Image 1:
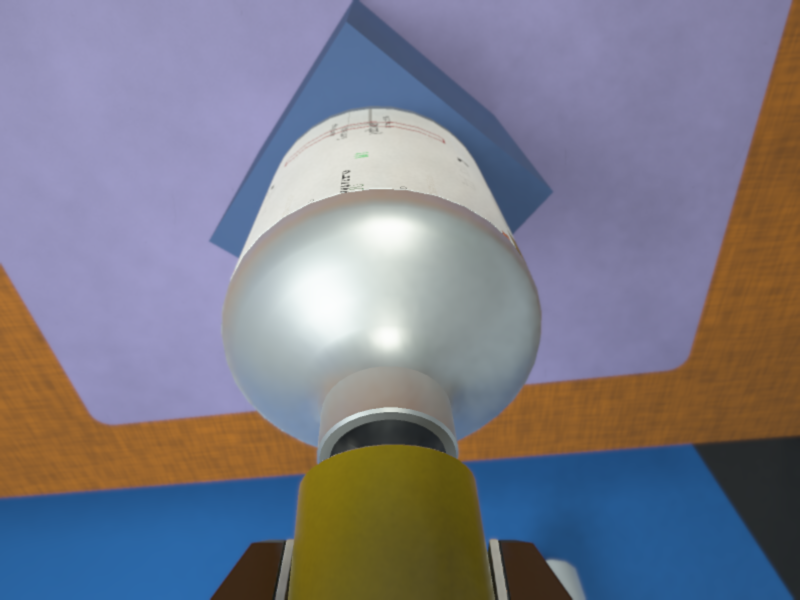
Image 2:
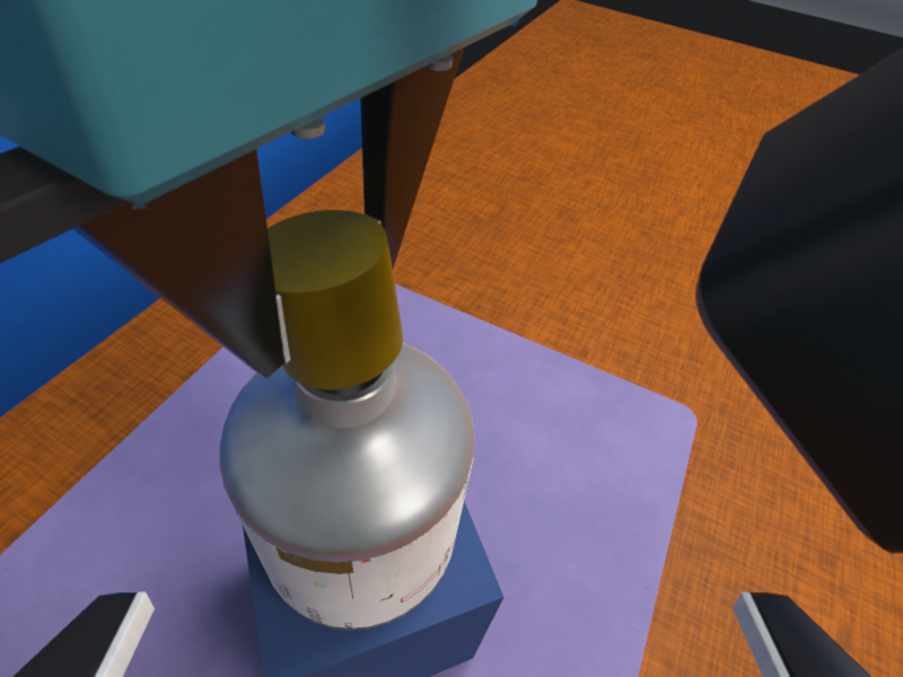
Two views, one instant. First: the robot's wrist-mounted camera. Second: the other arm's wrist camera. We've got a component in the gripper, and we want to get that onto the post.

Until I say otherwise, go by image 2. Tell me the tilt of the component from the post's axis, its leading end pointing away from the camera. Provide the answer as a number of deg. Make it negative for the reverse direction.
-7

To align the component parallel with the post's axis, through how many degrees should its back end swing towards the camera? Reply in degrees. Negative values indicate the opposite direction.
7

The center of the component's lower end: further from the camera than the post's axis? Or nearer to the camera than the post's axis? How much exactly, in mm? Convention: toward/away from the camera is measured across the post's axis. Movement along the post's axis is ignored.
0.3 mm further

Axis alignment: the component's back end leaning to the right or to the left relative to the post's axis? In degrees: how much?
7° left

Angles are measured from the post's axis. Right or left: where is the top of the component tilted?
left

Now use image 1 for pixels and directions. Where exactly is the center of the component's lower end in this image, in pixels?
[387, 490]

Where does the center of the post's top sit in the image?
[388, 460]

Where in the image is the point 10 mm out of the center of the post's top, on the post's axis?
[390, 508]

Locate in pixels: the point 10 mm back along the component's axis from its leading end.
[389, 549]

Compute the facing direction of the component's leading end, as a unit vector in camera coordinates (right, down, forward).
[-0.05, -0.69, 0.73]

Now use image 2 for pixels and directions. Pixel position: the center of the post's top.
[343, 360]

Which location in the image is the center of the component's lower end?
[342, 343]

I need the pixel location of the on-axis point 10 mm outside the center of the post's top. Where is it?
[341, 335]

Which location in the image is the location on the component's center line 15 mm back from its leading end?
[329, 297]

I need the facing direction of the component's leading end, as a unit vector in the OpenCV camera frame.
[0.06, 0.72, 0.69]

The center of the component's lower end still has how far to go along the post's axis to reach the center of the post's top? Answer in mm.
6.4 mm

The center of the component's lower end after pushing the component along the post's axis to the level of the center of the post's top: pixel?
[343, 359]

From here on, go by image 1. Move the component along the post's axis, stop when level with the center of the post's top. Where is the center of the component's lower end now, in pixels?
[386, 461]
